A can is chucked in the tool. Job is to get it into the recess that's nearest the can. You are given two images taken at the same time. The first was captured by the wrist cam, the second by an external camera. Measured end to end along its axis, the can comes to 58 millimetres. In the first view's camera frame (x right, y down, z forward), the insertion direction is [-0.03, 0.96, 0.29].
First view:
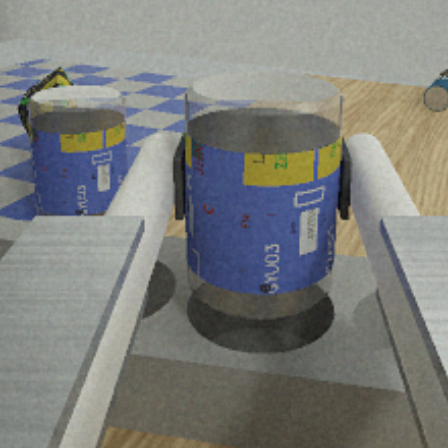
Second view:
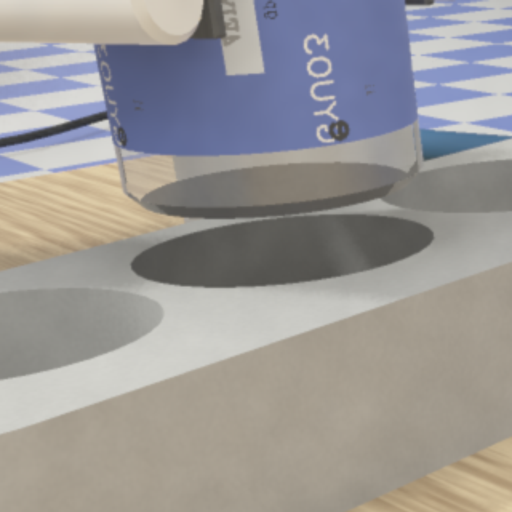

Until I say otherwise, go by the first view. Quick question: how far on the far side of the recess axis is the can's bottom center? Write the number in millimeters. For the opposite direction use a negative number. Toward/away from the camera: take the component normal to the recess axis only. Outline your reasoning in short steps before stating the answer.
The first view: bottom at (259,280), recess at (260,306)
The second view: bottom at (277,188), recess at (285,248)
Let g be the gap along the axis, d the offset away from the first view's camera, and s the offset to the right in the first view
s ≈ -0.5 mm
In the first view it looks 7.1 mm out along the axis: 0.84 g + 0.55 d = 7.1
In the second view it looks 8.4 mm out along the axis: 0.98 g - 0.15 d - 0.16 s = 8.4
Solving: g = 8.5 mm, d = 0.0 mm
Answer: 0.0

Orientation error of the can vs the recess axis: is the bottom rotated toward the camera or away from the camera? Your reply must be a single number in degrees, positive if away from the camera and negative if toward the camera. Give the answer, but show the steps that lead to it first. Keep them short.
If it were straight, the can would be seen about 59° from end-on
It's seen about 59° from end-on
Its top leans 59 - 59 = 0°
Answer: 0

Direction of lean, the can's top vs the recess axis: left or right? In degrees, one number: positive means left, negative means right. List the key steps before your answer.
Bottom at (259,280)
50 mm back along its center line: (263,115)
If it were straight, that would be at (264,115)
The difference has a component of 0.2 px left
At about 3.74 px/mm, that's 0.2 / 3.74 = 0.1 mm
Its top leans asin(0.1 / 50) = 0° that way
Answer: 0
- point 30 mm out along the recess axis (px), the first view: (263,212)
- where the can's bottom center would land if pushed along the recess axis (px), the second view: (287,247)
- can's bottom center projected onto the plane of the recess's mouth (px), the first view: (258,306)

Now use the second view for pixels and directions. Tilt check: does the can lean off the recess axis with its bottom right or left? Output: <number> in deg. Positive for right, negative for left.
0
